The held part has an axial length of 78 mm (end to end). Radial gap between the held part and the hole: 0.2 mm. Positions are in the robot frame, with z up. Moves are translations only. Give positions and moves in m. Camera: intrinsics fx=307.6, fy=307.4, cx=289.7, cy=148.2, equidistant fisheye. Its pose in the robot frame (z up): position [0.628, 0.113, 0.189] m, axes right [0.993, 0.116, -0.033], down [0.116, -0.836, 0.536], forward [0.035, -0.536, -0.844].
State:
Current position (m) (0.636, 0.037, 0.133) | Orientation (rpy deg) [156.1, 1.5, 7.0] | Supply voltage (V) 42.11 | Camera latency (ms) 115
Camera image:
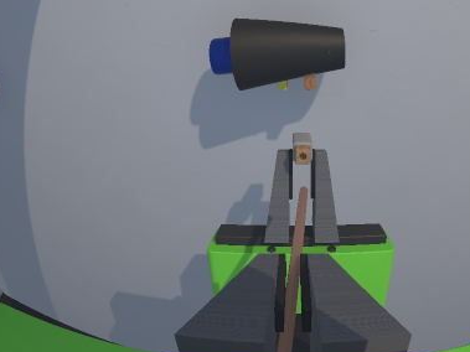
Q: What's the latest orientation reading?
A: [156.1, 1.5, 7.0]
